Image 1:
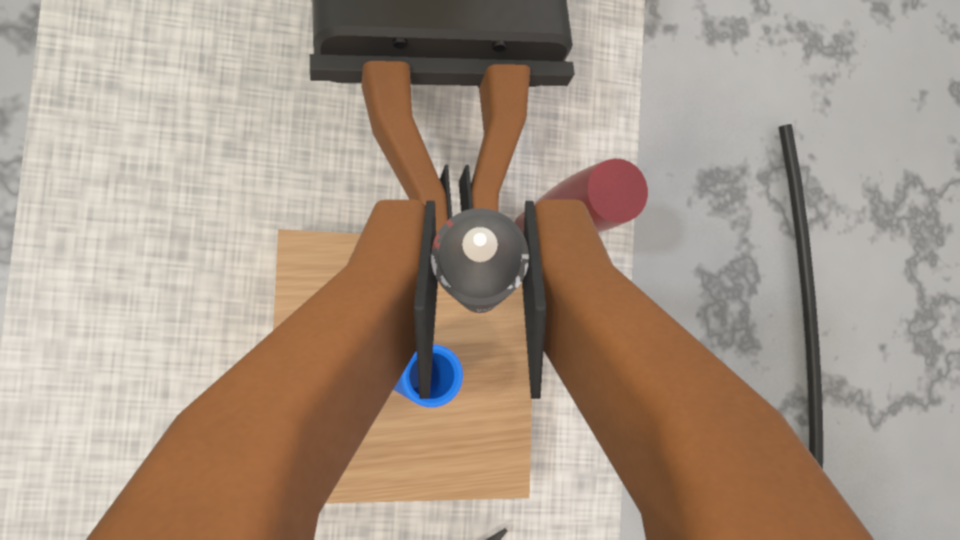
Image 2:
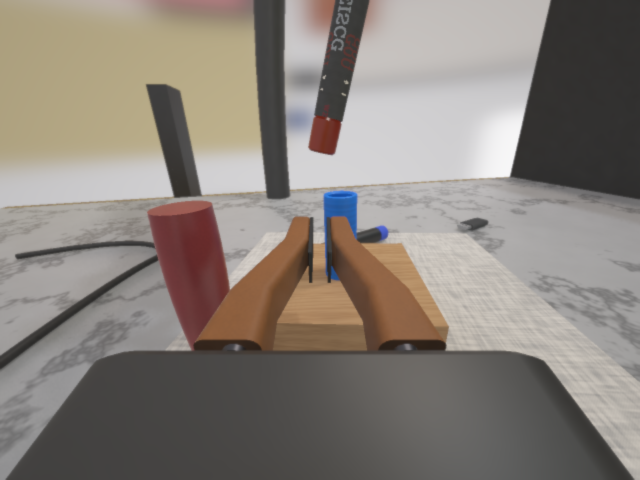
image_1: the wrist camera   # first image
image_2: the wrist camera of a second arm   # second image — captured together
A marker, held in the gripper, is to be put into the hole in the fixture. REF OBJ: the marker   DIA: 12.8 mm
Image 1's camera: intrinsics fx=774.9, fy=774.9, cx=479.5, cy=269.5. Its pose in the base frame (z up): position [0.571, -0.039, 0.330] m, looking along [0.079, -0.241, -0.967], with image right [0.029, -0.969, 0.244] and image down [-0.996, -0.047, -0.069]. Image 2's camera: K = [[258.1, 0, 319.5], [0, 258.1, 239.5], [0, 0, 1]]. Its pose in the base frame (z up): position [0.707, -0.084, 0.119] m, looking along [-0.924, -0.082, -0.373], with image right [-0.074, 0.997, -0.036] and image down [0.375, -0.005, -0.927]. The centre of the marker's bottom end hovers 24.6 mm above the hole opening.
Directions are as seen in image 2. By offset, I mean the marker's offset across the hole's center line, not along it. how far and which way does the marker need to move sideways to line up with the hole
9 mm right
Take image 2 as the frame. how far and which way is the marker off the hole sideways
9 mm left
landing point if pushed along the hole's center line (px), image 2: (322, 205)
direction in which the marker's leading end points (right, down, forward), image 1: [0.00, 0.06, 1.00]
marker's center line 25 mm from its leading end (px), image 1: (480, 287)
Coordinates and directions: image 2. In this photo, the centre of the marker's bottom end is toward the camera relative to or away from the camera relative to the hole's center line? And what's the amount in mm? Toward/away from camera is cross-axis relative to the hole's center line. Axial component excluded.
26 mm toward
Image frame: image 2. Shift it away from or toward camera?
Away
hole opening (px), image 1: (432, 376)
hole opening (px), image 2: (340, 193)
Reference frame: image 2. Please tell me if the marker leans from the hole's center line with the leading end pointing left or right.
left
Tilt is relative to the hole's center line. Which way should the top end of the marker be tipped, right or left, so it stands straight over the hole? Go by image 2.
It should be tipped left.
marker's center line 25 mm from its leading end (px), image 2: (333, 91)
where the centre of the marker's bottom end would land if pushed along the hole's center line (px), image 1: (461, 294)
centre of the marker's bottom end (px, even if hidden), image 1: (480, 291)
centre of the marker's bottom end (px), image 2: (321, 152)
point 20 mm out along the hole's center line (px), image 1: (445, 380)
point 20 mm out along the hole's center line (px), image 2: (340, 158)
